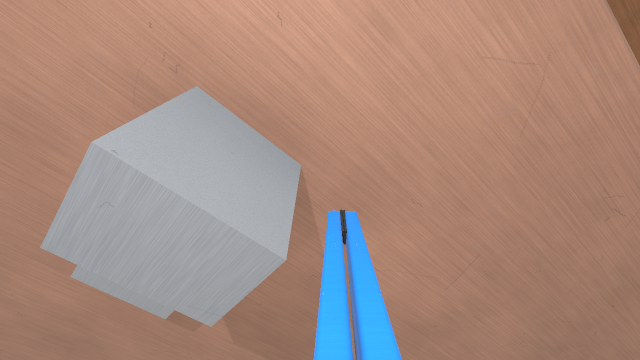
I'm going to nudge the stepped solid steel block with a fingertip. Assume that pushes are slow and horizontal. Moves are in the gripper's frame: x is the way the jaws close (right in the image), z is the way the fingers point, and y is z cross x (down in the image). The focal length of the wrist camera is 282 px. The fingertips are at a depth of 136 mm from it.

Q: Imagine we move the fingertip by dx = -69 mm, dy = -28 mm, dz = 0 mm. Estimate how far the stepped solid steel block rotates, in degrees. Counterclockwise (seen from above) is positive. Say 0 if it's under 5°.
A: 36
